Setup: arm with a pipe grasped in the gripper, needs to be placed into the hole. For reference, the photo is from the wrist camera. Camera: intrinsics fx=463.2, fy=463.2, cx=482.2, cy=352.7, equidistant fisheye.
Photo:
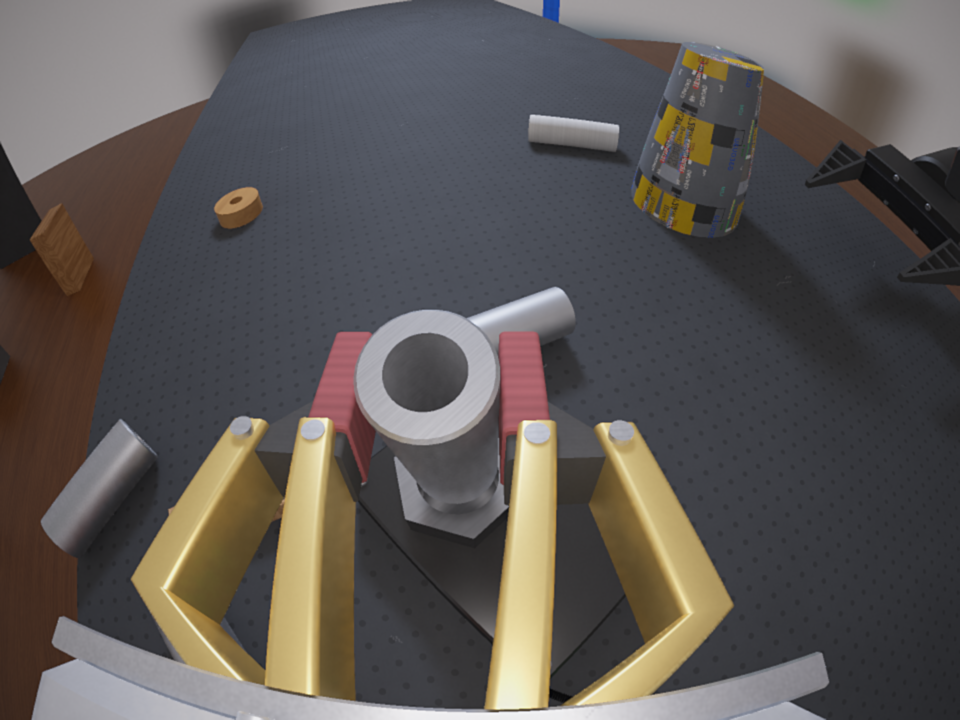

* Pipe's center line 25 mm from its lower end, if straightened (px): [449, 423]
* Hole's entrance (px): [457, 475]
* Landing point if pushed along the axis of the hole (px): [457, 475]
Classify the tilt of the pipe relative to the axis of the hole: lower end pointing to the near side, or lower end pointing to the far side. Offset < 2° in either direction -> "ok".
Far side
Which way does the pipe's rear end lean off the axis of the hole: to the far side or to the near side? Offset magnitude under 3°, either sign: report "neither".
Near side
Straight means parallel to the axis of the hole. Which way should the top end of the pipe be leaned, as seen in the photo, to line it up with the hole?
Right
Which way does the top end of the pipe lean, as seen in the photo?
Left
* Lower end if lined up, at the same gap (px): [455, 461]
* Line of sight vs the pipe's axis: 14.4°
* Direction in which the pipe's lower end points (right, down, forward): [0.03, 0.46, 0.89]
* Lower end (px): [455, 461]
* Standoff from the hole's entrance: 11 mm
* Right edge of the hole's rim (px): [498, 469]
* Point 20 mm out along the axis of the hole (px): [453, 449]
